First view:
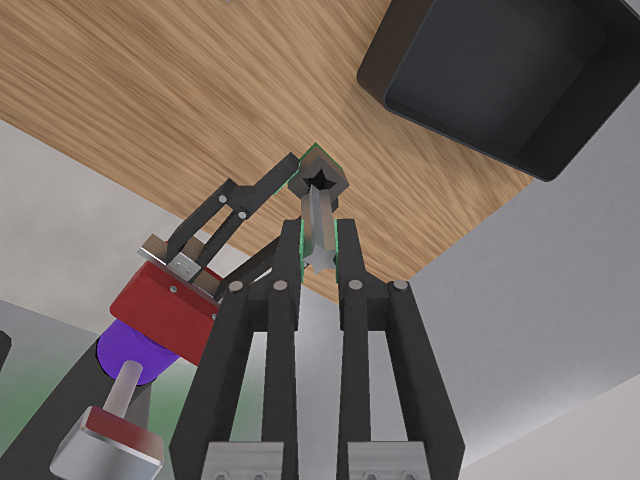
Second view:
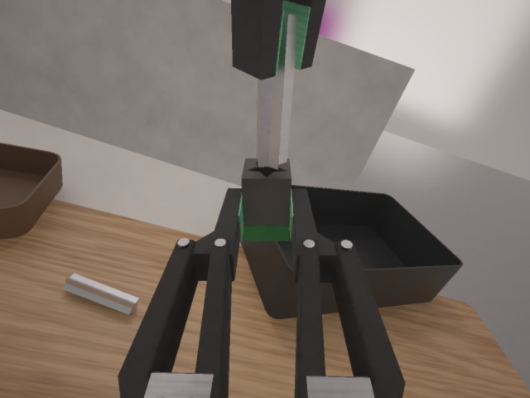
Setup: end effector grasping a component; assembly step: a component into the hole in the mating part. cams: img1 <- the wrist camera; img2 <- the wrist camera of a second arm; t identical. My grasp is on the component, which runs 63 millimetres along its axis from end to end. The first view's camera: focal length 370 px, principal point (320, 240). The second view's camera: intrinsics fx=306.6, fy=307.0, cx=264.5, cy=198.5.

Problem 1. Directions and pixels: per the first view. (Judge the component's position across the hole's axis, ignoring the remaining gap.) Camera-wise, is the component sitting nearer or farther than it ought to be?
farther

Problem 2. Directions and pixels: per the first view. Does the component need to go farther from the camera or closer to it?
Closer to the camera, by 4.2 mm.

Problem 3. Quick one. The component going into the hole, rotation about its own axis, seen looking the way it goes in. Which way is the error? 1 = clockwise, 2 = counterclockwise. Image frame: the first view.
2

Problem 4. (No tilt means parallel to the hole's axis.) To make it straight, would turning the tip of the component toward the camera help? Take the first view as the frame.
No

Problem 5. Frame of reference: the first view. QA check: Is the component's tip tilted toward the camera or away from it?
The tip is tilted 4.1° toward the camera.

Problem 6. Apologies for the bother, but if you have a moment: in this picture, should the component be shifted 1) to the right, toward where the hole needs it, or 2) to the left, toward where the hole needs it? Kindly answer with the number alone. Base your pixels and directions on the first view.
1

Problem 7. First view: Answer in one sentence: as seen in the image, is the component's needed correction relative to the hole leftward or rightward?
Its needed correction is rightward.

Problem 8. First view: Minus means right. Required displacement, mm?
-2.6 mm

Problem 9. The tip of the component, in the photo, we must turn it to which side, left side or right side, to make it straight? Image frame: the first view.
left

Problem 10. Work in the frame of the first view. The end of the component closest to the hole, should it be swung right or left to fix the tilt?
It should be swung left.

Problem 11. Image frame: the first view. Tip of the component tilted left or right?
Right
